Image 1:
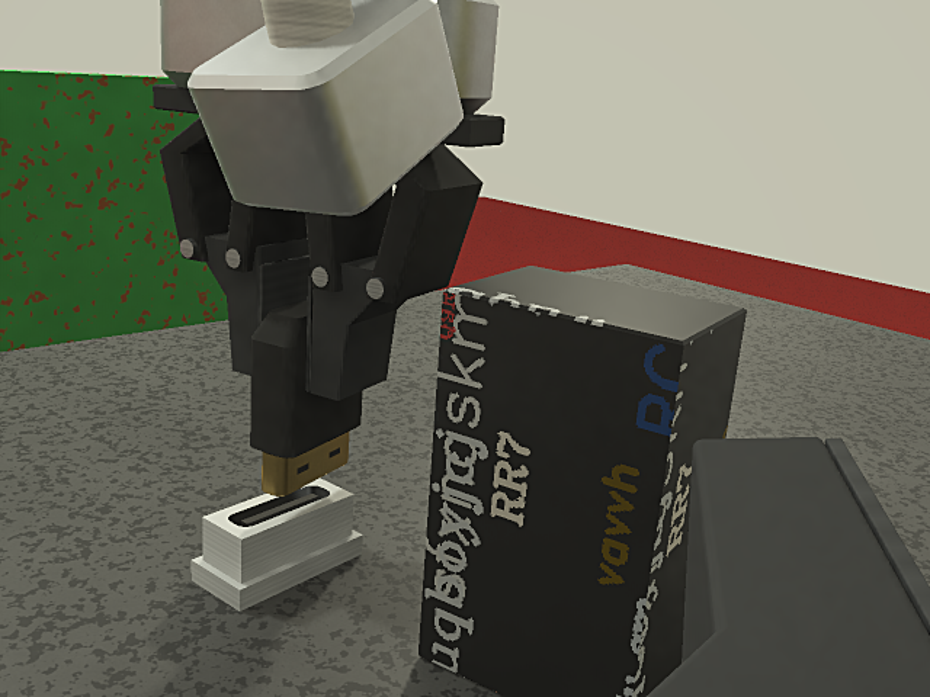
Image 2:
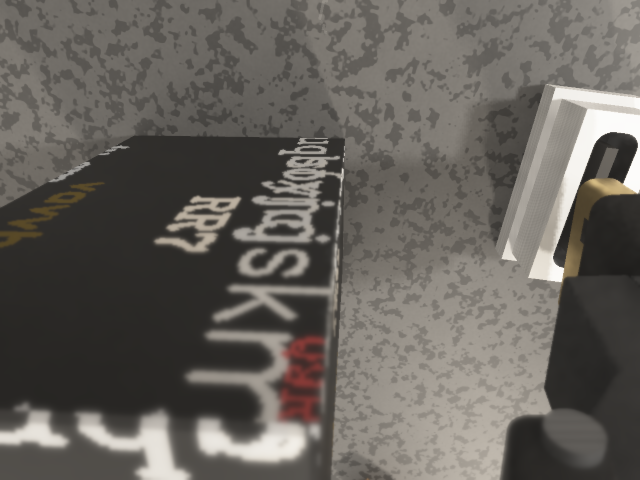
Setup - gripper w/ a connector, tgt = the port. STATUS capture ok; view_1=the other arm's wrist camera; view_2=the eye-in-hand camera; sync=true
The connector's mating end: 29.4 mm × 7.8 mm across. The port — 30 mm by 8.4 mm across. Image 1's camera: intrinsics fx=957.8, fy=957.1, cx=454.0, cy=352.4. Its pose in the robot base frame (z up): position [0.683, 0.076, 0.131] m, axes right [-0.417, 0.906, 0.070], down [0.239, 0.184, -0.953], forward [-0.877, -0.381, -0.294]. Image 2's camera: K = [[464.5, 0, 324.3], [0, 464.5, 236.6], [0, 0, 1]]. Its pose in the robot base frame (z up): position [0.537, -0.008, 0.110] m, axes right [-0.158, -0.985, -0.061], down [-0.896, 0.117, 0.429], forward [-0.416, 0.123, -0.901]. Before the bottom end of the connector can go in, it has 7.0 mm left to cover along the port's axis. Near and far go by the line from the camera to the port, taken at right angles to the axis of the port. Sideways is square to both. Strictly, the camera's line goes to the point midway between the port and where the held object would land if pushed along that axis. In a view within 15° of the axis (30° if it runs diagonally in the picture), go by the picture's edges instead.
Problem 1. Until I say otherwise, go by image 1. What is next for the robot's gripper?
Twist the connector 10.0° clockwise, as seen from its rear end. Shift the connector 6 mm left and 3 mm towards the camera. Then slide it straight in.

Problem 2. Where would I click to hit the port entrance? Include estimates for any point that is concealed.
x=280, y=505

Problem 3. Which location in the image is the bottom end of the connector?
x=306, y=475

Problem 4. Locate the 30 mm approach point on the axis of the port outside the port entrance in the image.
x=282, y=396

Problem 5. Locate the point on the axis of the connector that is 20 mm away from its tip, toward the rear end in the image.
x=308, y=403

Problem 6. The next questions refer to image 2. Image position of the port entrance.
x=593, y=205

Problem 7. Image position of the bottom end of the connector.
x=587, y=248

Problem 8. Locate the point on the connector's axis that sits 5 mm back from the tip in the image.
x=599, y=260

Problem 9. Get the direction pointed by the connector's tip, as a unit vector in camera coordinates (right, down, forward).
[0.06, -0.43, 0.90]

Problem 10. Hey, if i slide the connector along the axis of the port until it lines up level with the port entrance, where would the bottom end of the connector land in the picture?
x=572, y=233

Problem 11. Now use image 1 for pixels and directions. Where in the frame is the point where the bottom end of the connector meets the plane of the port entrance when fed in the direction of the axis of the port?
x=305, y=499
